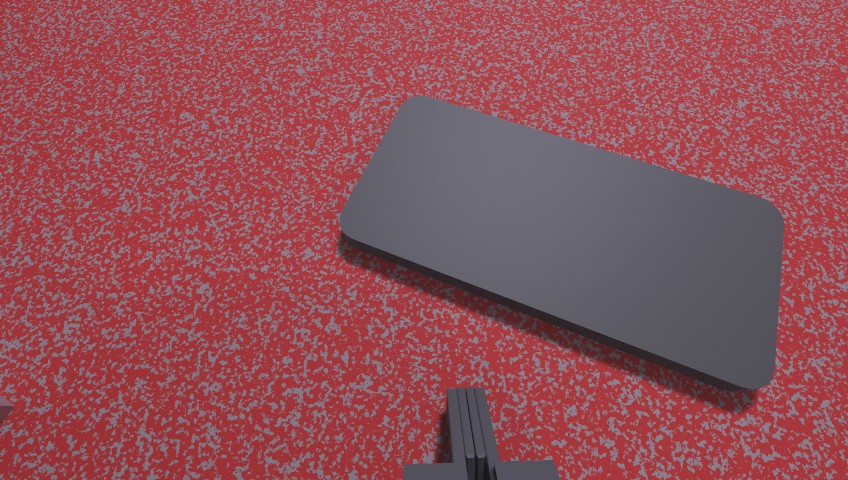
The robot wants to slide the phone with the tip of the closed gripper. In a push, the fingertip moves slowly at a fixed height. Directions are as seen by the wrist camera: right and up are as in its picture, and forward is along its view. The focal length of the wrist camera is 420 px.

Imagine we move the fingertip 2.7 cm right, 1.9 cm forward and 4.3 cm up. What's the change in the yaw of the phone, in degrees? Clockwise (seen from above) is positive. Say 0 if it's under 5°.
0

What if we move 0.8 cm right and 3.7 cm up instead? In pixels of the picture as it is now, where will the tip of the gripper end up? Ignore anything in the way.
(492, 277)
